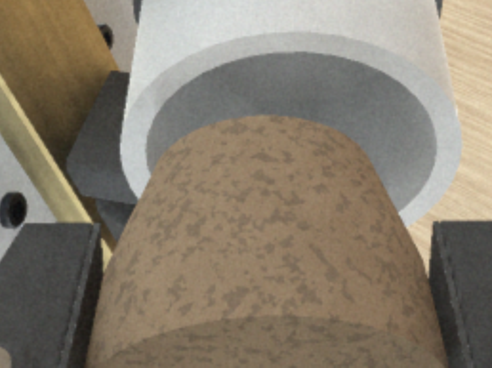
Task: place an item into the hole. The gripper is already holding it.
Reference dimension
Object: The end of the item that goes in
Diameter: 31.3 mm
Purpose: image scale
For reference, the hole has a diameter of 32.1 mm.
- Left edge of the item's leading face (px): (152,189)
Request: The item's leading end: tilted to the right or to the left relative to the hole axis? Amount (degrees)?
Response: Left, 1°
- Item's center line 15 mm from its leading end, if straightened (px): (263,314)
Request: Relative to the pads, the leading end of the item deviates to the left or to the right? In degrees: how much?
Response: Left, 1°
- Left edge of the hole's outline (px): (146,159)
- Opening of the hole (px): (291,157)
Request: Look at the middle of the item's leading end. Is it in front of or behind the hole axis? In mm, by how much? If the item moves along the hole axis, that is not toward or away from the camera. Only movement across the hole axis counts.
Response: 0 mm
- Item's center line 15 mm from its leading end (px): (266,320)
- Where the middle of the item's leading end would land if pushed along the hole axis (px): (264,155)
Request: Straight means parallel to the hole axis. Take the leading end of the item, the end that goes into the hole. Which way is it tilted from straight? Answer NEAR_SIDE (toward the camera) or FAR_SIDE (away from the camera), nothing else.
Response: NEAR_SIDE
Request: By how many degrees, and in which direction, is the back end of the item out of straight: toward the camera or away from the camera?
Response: 4°, away from the camera
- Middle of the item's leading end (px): (263,185)
